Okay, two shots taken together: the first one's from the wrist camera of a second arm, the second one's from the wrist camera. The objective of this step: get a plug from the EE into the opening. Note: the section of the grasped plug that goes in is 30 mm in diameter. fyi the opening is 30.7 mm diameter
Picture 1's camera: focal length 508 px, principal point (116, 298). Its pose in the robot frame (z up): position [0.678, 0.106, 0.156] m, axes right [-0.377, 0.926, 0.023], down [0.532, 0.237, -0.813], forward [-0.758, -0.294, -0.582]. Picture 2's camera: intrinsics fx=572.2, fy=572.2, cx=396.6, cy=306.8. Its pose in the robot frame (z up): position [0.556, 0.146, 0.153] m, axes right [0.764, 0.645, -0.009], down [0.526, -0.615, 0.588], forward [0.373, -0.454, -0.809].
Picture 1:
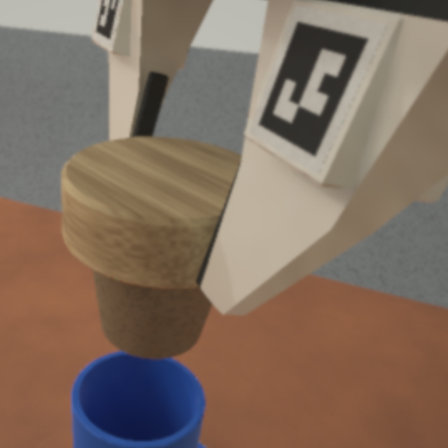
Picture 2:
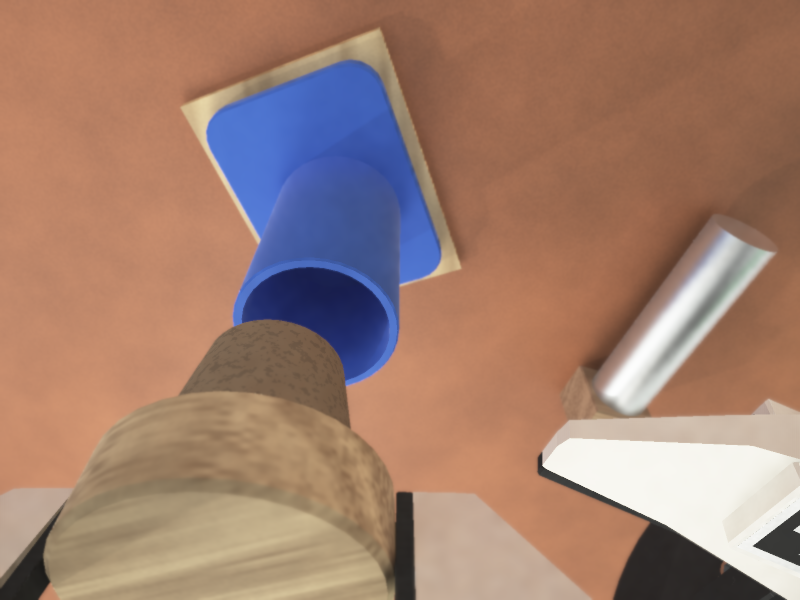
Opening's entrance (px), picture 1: (138, 393)
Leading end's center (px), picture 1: (150, 324)
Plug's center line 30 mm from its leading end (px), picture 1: (162, 214)
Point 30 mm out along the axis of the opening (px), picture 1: (144, 298)
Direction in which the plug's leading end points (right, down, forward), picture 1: [-0.04, 0.80, 0.60]
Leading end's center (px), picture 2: (275, 374)
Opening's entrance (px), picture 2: (316, 329)
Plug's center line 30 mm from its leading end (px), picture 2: (240, 524)
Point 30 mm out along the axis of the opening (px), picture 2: (293, 442)
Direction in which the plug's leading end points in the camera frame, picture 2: [-0.01, -0.58, 0.81]
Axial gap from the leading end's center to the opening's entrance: 18.1 mm
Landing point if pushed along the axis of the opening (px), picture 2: (291, 313)
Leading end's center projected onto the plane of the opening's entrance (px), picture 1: (146, 377)

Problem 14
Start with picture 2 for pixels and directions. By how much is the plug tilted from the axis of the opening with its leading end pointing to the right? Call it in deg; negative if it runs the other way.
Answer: -1

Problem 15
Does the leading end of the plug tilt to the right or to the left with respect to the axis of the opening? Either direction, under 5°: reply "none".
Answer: none

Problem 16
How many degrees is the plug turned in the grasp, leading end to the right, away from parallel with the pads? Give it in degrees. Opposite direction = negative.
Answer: -1

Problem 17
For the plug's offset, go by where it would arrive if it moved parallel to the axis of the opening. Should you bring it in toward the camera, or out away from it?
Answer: Out away from it

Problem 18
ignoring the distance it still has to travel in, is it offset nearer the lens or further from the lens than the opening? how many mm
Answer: nearer the lens, 2.7 mm

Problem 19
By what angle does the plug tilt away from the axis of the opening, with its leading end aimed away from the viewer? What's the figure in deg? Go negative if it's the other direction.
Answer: 1

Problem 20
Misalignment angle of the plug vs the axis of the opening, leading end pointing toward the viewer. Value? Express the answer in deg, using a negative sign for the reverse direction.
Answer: -1

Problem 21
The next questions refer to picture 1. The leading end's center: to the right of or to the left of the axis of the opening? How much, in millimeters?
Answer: Right, 1.9 mm
